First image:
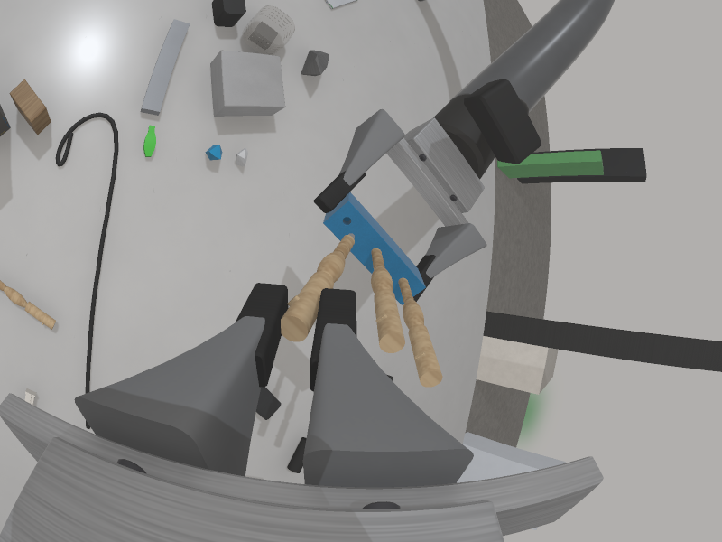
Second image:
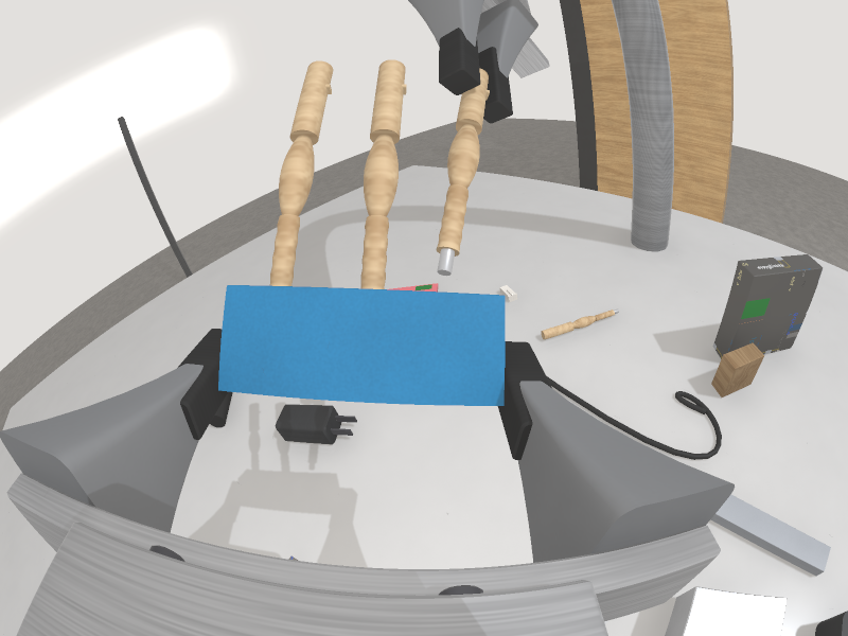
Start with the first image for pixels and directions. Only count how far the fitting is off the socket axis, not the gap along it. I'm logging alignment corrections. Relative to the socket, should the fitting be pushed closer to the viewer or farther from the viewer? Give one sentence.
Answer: It should be pushed closer to the viewer.

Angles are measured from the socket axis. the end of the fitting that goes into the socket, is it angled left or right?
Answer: right

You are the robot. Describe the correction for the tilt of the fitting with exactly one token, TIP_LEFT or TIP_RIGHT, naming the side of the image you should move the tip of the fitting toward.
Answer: TIP_LEFT

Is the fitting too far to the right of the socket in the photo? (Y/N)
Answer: Y
